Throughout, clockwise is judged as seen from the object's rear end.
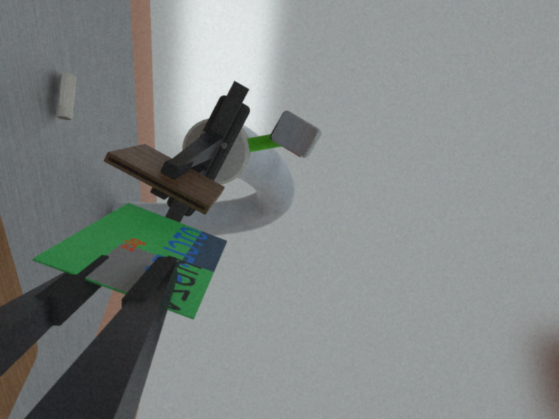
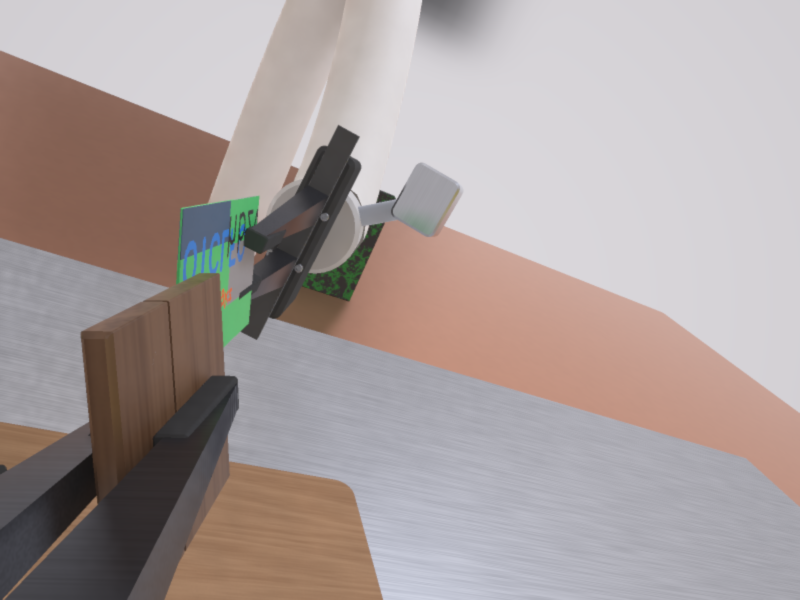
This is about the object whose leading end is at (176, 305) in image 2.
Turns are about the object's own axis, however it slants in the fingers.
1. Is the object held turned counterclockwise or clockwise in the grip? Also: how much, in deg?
clockwise, 20.5 degrees

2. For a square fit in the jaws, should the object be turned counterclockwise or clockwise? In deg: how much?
counterclockwise, 20.5 degrees
